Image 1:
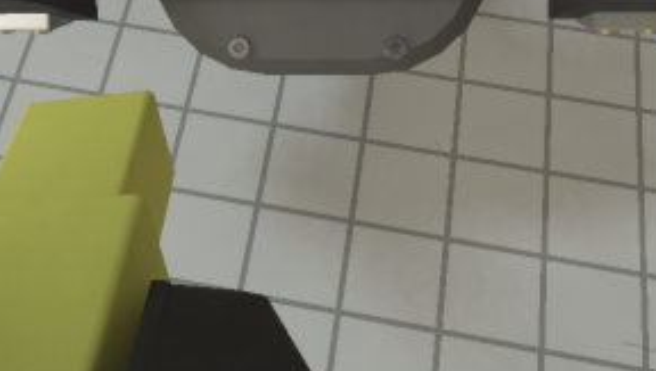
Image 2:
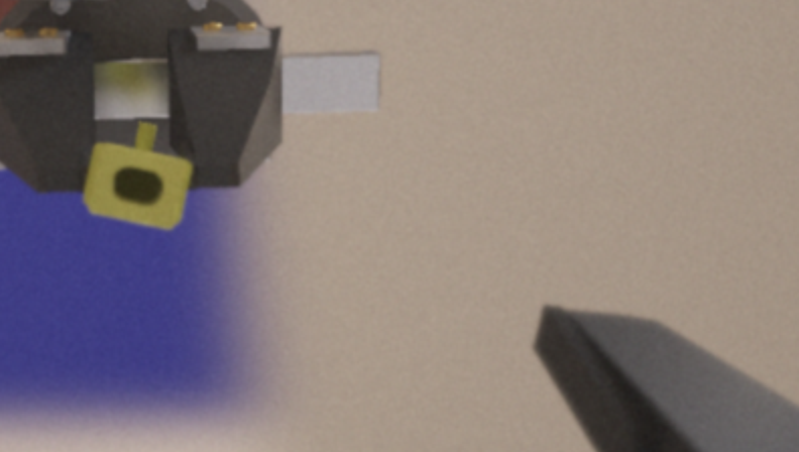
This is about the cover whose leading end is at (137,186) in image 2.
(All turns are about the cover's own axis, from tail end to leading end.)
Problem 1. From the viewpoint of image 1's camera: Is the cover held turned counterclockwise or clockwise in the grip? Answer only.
Counterclockwise
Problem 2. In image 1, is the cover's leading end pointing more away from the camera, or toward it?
Away
